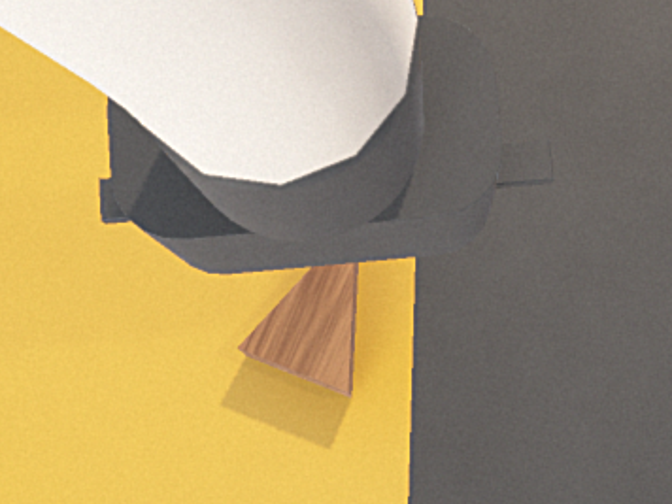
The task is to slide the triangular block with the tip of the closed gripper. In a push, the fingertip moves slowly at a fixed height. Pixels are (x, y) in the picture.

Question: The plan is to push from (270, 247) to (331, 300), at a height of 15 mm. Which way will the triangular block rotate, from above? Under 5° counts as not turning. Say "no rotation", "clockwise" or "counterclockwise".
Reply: clockwise
